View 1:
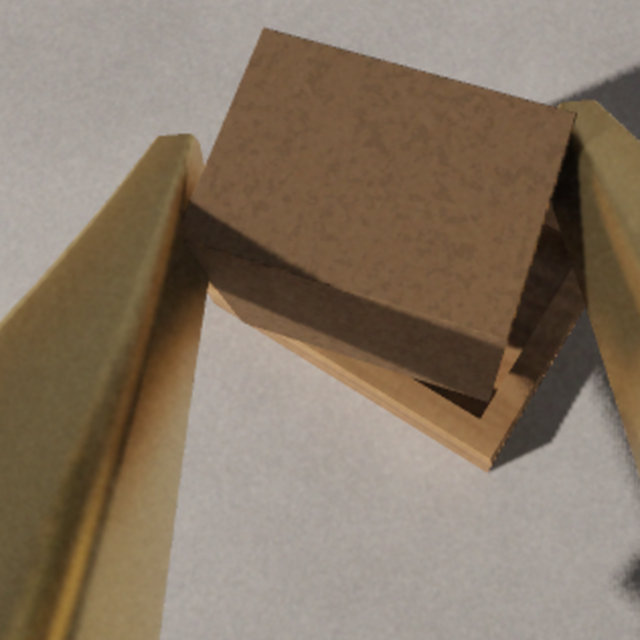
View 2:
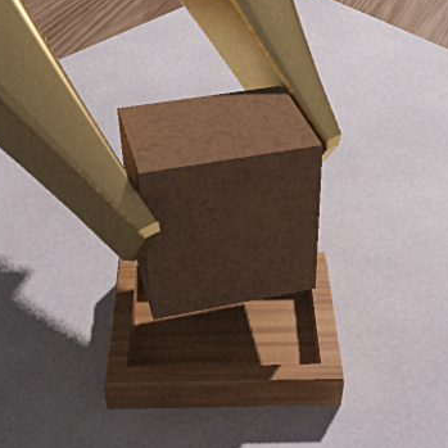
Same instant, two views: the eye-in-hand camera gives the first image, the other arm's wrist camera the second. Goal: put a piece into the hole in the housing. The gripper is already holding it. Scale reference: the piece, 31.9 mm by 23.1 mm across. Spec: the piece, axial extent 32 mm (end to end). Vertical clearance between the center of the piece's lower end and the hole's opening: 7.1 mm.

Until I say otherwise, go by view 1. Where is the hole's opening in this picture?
(414, 260)

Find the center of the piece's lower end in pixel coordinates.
(393, 276)

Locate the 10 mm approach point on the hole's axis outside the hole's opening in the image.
(414, 231)

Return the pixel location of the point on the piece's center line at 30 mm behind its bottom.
(379, 183)

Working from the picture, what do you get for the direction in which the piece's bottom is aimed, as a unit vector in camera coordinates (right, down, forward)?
[0.05, 0.30, 0.95]

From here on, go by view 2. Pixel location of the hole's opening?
(223, 311)

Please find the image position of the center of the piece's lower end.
(221, 267)

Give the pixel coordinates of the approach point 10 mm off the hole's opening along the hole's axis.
(223, 275)

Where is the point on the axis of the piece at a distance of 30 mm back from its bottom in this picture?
(216, 137)

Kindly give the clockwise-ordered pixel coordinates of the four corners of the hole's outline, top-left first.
(136, 265), (308, 263), (321, 364), (126, 367)

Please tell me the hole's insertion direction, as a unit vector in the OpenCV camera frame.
[-0.01, 0.75, 0.66]

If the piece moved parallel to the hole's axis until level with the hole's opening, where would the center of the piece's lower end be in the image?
(221, 292)

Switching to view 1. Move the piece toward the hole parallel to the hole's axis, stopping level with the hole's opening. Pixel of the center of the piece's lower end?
(395, 295)

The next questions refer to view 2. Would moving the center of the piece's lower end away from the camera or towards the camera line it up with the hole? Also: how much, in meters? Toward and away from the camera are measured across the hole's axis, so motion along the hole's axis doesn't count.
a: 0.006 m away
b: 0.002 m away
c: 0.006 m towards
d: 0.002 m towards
c

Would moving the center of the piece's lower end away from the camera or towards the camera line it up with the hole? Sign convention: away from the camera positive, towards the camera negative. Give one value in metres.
-0.006

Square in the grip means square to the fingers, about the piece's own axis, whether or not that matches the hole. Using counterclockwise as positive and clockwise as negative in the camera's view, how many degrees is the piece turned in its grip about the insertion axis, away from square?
-23°

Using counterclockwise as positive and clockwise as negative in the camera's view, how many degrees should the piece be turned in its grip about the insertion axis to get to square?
+23°

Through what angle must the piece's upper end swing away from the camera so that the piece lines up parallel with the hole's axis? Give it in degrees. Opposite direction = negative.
-4

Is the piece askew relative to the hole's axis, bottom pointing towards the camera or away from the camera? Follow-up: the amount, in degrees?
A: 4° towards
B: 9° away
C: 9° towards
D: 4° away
A

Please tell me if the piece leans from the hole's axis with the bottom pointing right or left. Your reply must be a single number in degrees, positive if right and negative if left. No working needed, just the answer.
1

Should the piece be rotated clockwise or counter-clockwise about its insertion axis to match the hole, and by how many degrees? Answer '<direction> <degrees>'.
clockwise 14

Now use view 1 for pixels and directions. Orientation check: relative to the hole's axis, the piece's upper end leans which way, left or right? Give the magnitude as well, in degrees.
Left, 1°
